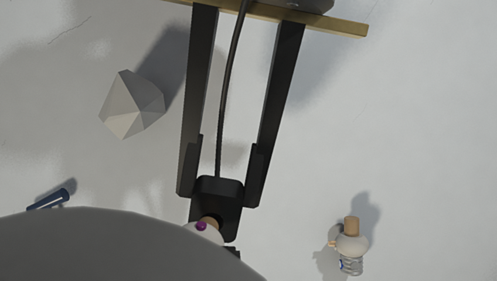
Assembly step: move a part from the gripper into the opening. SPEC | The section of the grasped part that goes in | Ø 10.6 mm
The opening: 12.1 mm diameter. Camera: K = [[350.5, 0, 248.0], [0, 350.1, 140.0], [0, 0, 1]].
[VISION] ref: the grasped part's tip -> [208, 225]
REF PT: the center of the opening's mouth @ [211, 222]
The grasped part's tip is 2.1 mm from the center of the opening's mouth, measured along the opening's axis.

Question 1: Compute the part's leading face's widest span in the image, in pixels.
20
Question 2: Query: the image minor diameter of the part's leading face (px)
18
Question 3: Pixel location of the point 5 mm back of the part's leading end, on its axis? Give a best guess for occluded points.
[205, 231]
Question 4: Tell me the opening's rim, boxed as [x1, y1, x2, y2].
[199, 213, 223, 232]
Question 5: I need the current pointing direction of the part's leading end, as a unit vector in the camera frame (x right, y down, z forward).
[0.13, -0.28, 0.95]
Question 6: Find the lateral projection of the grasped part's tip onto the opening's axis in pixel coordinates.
[211, 225]
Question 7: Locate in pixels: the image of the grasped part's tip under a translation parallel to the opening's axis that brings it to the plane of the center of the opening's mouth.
[208, 223]
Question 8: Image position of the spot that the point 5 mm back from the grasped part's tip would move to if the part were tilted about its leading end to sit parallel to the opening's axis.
[207, 232]
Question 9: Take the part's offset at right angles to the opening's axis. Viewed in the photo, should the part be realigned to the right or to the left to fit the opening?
Right
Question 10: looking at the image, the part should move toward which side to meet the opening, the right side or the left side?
the right side
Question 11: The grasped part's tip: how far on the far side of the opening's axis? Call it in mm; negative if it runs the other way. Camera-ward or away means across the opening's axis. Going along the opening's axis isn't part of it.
0.4
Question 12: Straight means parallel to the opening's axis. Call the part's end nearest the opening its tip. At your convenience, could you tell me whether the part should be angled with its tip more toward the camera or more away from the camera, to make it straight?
Toward
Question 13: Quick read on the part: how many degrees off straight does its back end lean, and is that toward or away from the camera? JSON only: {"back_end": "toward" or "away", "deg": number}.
{"back_end": "toward", "deg": 8}
